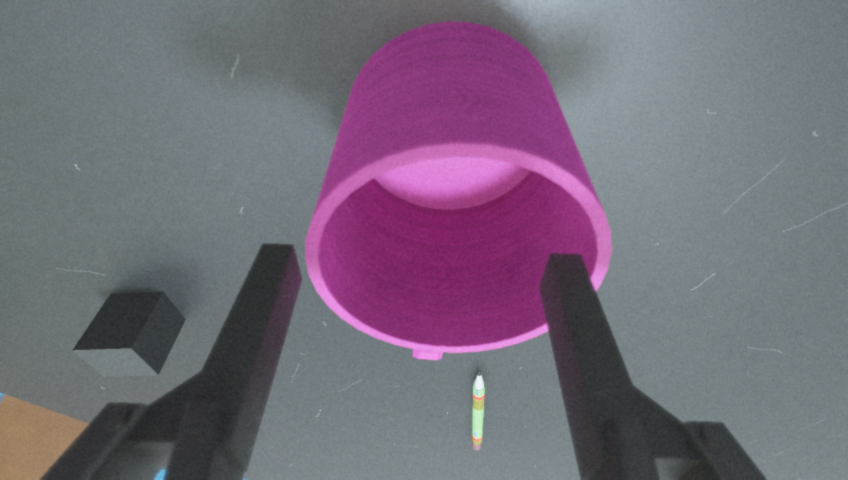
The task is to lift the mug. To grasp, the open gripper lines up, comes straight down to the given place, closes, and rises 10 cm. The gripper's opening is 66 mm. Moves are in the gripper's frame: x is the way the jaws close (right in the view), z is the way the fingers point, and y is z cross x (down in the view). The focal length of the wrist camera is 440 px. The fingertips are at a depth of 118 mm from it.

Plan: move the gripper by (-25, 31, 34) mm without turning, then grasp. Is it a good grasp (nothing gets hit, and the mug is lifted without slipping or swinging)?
Yes.

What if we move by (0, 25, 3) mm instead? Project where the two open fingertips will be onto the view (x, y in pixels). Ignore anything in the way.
(314, 308) and (525, 315)

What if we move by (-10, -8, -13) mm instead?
(238, 281) and (519, 290)

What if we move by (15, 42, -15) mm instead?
(359, 390) and (571, 397)

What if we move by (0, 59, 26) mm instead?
(337, 315) and (501, 320)
